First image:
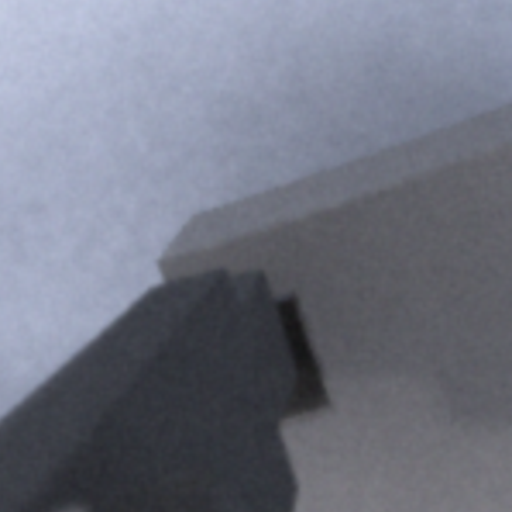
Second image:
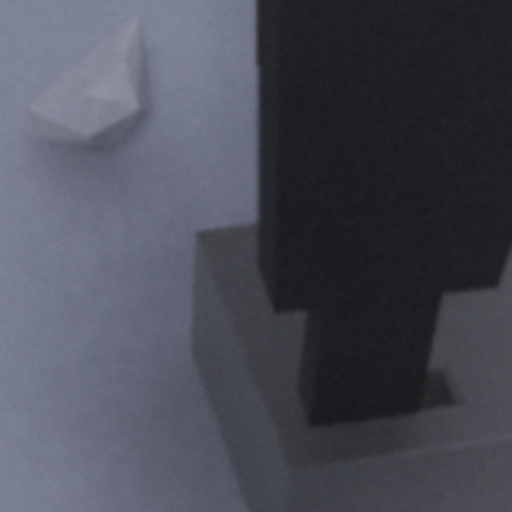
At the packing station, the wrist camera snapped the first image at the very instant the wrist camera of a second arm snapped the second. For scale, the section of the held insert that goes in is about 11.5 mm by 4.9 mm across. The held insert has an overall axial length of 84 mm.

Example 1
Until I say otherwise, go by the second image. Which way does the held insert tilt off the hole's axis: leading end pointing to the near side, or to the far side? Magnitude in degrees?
0°
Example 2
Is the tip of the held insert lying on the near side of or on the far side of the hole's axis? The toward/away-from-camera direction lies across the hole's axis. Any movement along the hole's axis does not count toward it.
Near side
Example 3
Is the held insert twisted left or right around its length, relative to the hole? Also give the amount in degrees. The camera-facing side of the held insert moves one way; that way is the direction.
Left, 2°
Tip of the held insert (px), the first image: (257, 326)
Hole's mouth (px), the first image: (285, 362)
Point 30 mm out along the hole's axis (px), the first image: (232, 495)
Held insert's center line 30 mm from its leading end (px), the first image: (196, 451)
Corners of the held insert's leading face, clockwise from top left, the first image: (218, 281), (263, 269), (296, 370), (251, 381)
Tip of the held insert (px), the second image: (357, 404)
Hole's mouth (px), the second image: (394, 390)
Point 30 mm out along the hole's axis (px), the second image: (439, 145)
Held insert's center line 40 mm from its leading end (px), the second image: (412, 58)
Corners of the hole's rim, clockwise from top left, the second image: (330, 380), (440, 364), (458, 399), (346, 417)
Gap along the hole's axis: 0.02 cm
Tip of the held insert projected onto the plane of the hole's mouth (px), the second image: (357, 405)
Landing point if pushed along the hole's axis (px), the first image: (257, 325)
